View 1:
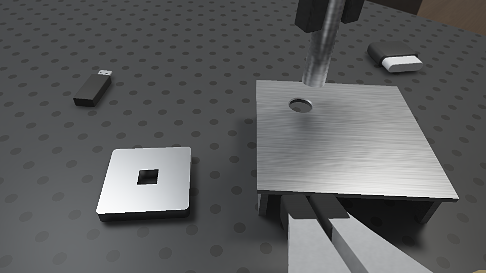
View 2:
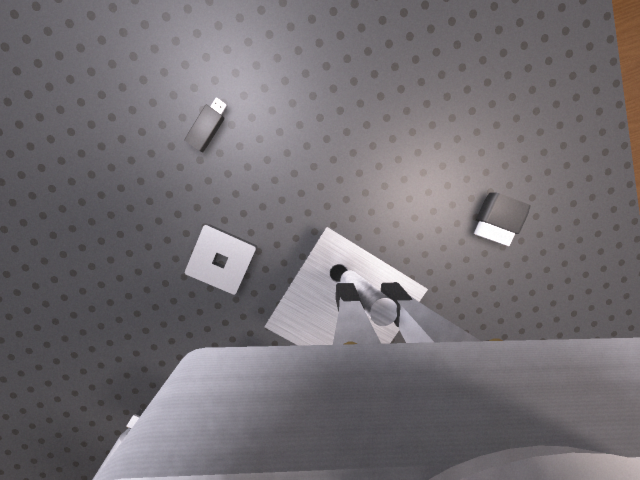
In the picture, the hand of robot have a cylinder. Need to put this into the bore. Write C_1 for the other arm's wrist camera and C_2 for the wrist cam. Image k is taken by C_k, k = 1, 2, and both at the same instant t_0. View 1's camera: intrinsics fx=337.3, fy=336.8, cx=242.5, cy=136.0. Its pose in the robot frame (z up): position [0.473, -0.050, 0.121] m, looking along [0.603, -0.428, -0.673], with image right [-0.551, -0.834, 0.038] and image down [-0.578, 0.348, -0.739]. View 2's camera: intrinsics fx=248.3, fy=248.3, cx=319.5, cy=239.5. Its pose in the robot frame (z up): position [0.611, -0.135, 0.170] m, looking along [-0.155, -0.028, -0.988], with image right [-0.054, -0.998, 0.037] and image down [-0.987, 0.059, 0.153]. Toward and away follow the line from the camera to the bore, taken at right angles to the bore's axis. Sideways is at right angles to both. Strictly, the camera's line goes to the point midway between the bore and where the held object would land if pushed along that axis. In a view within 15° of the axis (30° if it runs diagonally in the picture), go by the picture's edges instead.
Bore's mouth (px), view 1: [300, 104]
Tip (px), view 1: [313, 82]
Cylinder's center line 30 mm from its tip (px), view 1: [327, 18]
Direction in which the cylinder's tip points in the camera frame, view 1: [-0.09, 0.81, 0.58]
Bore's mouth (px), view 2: [338, 273]
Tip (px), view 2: [349, 279]
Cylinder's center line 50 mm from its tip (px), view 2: [383, 311]
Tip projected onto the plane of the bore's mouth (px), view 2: [346, 273]
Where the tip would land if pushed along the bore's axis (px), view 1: [308, 102]

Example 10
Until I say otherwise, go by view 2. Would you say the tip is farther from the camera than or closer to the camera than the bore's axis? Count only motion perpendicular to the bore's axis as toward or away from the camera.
Farther

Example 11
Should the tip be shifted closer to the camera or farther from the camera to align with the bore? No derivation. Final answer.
Closer

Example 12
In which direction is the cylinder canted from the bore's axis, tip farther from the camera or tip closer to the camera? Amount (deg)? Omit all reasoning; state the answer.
Farther, 1 degree

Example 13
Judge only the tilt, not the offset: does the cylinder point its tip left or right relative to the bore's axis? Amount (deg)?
Left, 7 degrees

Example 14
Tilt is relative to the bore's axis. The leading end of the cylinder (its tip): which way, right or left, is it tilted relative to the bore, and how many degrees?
Left, 7°

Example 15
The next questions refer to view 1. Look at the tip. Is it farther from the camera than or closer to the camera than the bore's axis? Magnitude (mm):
Farther, 3.3 mm

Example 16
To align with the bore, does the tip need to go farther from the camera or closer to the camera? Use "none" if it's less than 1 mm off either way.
Closer
